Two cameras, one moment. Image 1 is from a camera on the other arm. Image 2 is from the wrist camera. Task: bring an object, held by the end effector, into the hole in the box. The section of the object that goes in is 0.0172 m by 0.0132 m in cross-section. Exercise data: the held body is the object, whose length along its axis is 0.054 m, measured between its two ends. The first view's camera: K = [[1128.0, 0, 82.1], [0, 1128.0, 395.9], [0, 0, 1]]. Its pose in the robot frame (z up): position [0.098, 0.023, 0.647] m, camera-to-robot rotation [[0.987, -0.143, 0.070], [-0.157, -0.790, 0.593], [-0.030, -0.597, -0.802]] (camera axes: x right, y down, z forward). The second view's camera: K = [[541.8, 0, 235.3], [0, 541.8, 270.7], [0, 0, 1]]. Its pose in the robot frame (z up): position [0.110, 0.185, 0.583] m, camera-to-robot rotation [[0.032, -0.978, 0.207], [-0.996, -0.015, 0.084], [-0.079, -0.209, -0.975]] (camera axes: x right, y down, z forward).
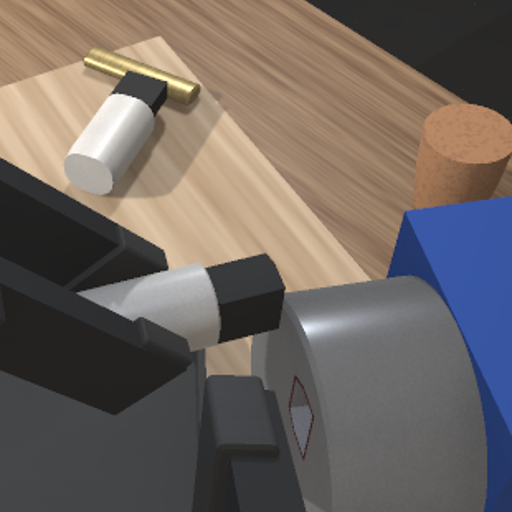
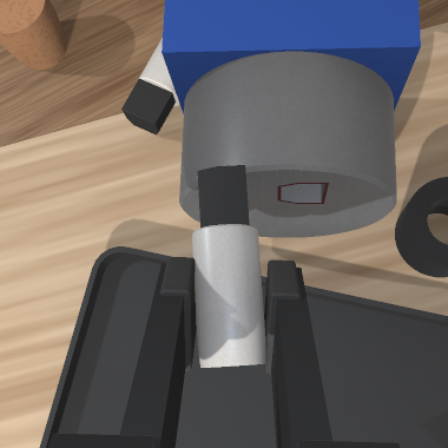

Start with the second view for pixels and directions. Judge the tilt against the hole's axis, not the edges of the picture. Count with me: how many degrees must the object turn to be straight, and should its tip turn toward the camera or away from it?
3 degrees, away from the camera.

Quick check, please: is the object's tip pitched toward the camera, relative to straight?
Yes

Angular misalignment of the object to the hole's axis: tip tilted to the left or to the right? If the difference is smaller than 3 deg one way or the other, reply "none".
Left

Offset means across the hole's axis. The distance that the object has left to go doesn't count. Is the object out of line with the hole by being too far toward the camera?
Yes

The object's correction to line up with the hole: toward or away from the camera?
Away

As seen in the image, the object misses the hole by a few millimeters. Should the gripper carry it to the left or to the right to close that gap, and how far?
To the right, 24.6 mm

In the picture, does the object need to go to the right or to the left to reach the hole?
It needs to go to the right.
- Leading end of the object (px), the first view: (273, 287)
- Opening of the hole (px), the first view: (300, 415)
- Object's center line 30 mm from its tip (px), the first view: (157, 316)
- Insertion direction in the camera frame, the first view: [0.99, -0.15, 0.07]
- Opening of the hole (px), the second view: (302, 193)
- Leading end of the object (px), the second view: (221, 176)
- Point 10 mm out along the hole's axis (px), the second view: (301, 223)
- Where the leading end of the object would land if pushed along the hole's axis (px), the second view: (221, 167)
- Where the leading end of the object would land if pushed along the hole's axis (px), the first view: (284, 286)
